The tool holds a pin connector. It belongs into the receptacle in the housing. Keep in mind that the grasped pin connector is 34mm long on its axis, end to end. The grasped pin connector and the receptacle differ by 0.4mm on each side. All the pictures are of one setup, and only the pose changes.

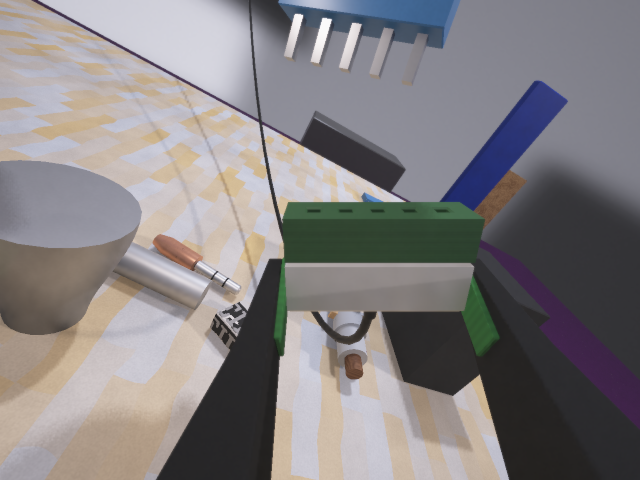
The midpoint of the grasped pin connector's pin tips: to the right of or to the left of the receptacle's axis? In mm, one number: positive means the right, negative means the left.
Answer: -10.1
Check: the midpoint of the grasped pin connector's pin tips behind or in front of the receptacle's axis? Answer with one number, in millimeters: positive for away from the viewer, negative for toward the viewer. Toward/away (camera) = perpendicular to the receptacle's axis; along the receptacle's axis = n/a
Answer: 13.0
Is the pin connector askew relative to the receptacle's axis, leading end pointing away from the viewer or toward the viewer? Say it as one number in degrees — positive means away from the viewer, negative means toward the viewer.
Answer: -13
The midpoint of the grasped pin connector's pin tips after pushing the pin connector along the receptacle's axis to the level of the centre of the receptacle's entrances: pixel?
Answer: [341, 194]
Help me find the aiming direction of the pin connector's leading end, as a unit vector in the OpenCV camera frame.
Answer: [-0.30, 0.93, 0.21]

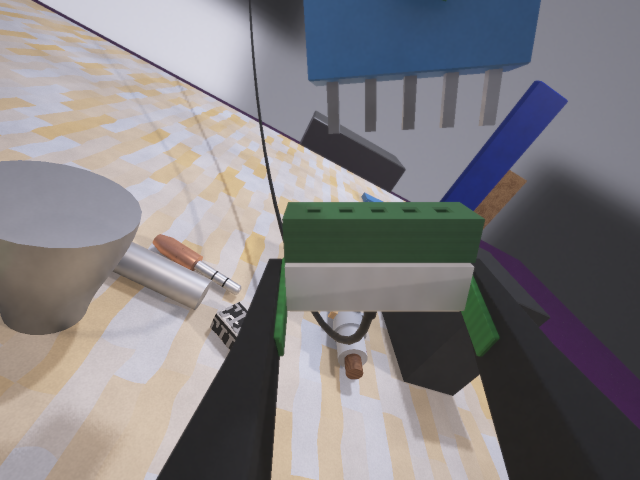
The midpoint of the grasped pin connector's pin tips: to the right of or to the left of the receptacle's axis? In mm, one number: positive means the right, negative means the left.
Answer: 5.0
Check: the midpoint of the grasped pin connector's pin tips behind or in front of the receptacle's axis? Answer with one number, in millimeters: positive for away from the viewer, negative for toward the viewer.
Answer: -1.0
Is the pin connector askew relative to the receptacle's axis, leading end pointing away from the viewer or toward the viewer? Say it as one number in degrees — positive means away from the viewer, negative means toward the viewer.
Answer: -2
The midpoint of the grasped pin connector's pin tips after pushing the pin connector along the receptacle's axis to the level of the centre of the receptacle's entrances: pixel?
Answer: [398, 212]
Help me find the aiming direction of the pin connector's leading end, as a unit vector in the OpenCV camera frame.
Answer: [0.05, 0.93, 0.35]

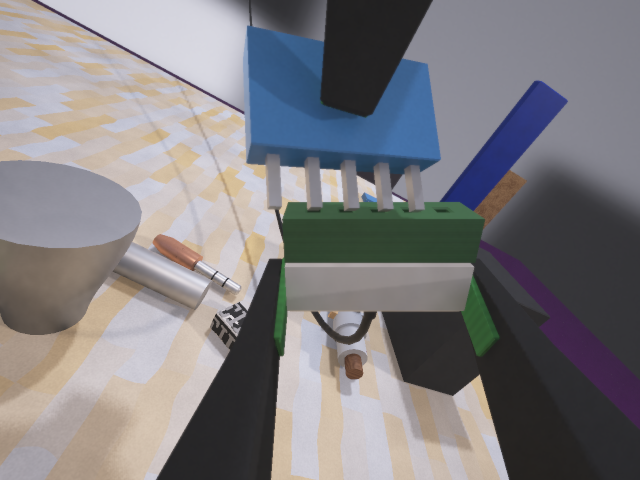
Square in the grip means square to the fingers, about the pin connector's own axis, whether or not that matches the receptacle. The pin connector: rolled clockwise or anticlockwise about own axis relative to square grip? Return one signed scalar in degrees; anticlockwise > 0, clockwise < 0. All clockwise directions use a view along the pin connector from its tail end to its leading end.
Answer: 21
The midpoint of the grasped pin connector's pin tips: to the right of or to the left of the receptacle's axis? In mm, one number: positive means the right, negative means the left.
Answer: -5.9
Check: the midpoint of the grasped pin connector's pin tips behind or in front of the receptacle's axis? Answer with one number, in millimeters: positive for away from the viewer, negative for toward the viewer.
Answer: -13.4
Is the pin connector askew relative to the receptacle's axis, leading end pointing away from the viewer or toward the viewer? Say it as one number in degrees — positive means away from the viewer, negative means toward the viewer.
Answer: -32
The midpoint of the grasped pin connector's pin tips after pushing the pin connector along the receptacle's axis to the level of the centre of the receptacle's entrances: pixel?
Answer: [351, 227]
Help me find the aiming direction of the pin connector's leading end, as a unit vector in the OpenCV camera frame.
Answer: [0.07, 0.99, -0.16]

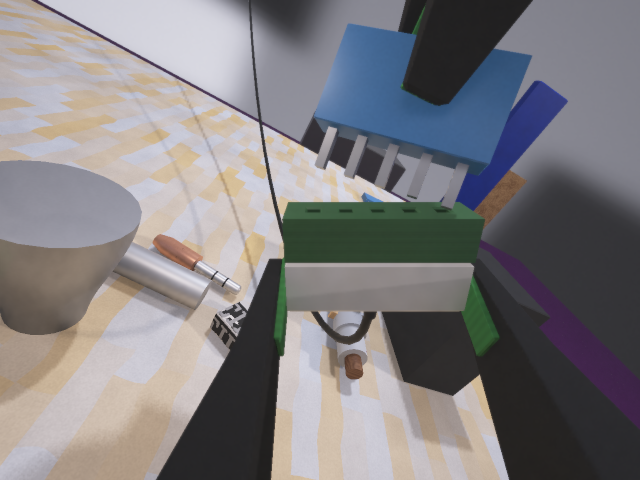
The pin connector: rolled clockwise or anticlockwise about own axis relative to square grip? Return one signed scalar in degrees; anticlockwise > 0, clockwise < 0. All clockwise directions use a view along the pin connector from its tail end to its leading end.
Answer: -24
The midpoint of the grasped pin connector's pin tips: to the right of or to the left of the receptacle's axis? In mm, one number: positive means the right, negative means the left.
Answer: -0.2
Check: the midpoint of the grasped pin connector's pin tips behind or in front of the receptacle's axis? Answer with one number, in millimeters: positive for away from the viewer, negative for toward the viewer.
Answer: 0.2
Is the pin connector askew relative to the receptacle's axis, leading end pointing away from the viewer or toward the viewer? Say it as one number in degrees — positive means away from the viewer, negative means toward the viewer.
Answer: -24
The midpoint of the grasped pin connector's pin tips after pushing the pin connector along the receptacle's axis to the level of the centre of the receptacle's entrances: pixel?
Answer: [377, 209]
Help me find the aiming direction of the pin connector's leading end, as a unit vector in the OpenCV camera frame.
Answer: [-0.35, 0.94, 0.04]

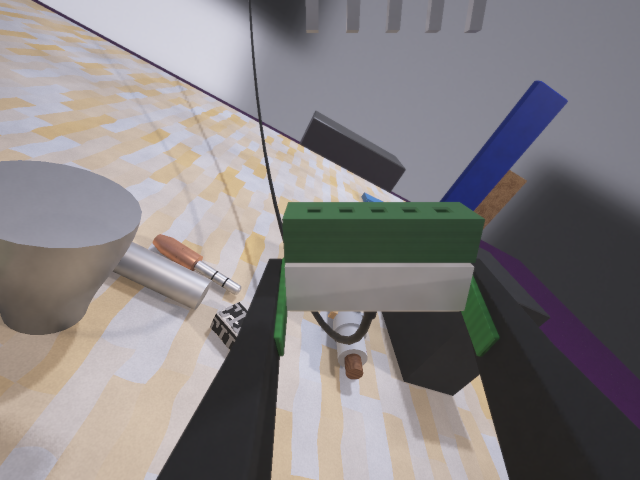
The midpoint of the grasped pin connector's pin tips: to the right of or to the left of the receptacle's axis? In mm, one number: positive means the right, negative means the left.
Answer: 0.0
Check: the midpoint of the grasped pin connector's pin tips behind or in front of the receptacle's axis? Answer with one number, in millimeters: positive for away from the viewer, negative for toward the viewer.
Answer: 0.0
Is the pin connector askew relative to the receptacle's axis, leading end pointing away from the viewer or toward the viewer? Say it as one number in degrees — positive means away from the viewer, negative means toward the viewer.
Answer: 0
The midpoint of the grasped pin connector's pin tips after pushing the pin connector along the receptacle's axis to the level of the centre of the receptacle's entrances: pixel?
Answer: [378, 209]
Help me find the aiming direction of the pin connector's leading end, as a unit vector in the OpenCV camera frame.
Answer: [0.00, 0.92, 0.40]

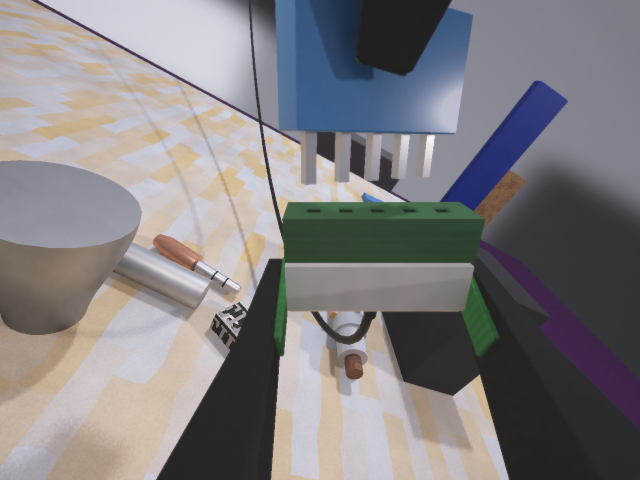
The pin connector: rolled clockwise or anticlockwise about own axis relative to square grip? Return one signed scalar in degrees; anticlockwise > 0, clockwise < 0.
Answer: 32
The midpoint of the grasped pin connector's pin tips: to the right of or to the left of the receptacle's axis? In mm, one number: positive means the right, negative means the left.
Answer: -2.2
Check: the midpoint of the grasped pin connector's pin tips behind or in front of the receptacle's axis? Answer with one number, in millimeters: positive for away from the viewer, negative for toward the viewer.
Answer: -2.8
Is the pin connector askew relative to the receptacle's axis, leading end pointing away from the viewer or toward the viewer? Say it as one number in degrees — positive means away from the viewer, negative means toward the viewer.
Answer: -5
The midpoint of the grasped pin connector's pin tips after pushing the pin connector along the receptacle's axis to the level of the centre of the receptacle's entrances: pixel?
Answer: [369, 212]
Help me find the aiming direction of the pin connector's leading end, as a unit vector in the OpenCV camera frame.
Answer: [-0.01, 0.95, 0.32]

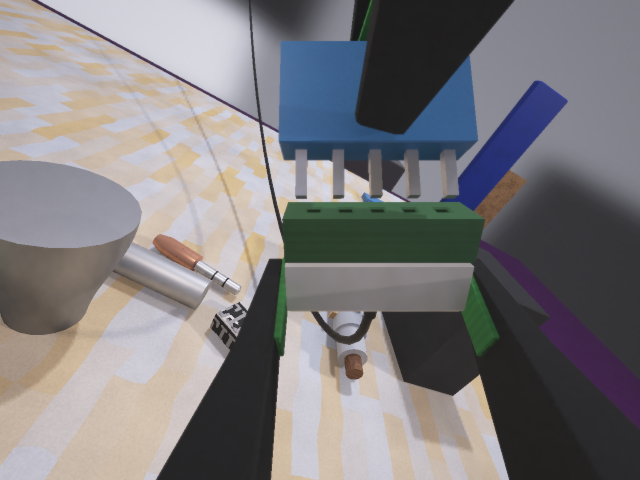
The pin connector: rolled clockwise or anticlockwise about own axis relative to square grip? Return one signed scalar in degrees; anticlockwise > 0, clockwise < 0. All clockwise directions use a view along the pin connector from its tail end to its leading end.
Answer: 0
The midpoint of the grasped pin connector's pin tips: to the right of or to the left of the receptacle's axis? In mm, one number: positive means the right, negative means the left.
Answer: -0.7
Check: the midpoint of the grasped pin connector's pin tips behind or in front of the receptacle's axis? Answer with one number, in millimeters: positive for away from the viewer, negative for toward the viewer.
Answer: -9.3
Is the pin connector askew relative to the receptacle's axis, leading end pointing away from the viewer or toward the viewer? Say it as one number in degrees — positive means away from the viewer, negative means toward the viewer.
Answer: -33
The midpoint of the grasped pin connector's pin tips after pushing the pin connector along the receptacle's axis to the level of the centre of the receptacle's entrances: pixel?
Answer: [374, 222]
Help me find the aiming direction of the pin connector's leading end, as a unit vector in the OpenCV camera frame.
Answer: [0.00, 0.98, -0.18]
